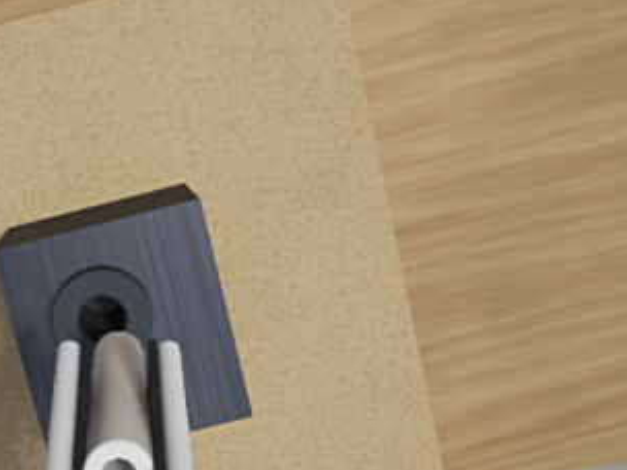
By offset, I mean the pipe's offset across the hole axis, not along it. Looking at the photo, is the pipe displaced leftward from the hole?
No

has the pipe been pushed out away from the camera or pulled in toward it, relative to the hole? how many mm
pushed out away from the camera, 2.6 mm

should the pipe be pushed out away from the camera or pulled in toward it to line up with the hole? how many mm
pulled in toward the camera, 2.6 mm
